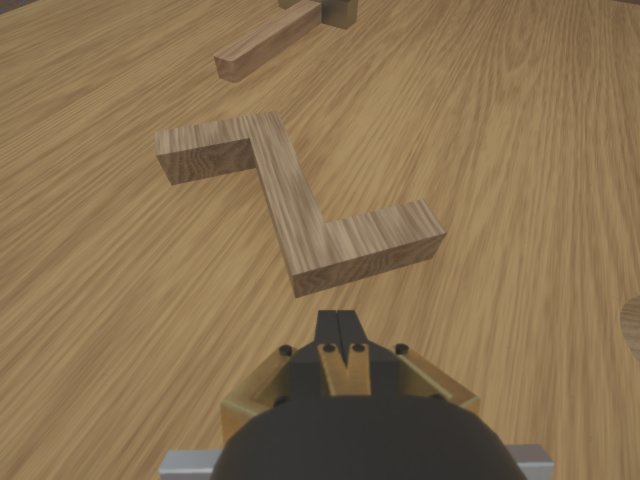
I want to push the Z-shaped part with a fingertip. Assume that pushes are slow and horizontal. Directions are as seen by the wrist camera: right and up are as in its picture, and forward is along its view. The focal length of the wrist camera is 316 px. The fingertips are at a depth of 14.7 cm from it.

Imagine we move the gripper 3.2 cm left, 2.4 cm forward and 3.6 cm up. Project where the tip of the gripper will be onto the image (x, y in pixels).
(274, 250)

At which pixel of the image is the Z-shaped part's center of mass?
(285, 191)

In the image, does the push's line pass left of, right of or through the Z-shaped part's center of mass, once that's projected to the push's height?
Left of it

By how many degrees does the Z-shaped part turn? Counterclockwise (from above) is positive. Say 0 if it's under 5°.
-11

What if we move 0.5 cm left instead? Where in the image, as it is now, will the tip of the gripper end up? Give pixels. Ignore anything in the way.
(326, 328)

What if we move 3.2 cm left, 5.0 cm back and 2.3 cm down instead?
(241, 450)

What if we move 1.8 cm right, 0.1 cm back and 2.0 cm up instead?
(375, 285)

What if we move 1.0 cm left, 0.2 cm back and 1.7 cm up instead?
(314, 293)
